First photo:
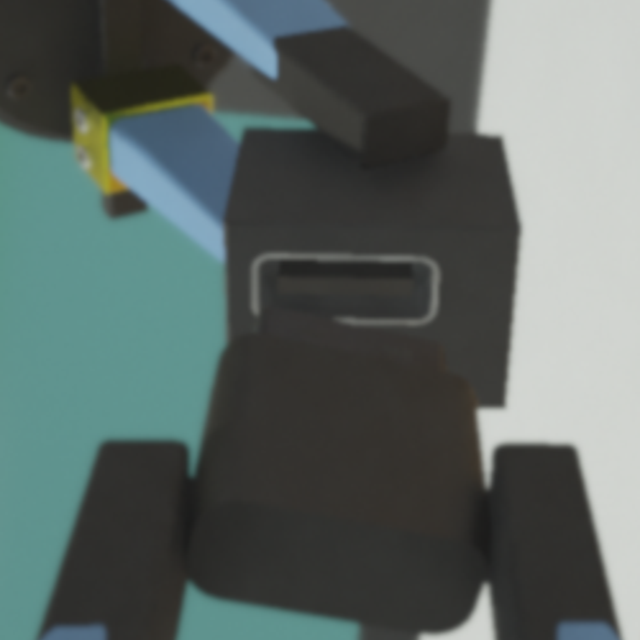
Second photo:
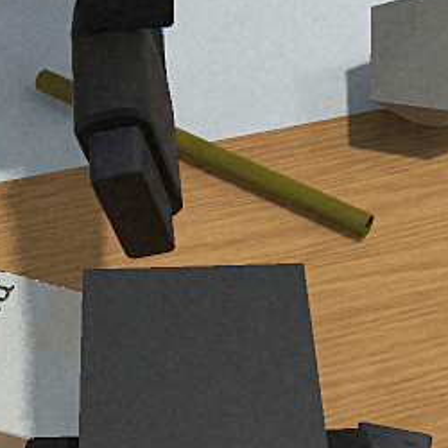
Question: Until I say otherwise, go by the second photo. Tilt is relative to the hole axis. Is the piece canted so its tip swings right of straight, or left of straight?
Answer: Right

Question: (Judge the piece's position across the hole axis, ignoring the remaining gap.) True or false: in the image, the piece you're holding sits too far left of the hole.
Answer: True

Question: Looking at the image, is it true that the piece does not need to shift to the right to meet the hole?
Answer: No
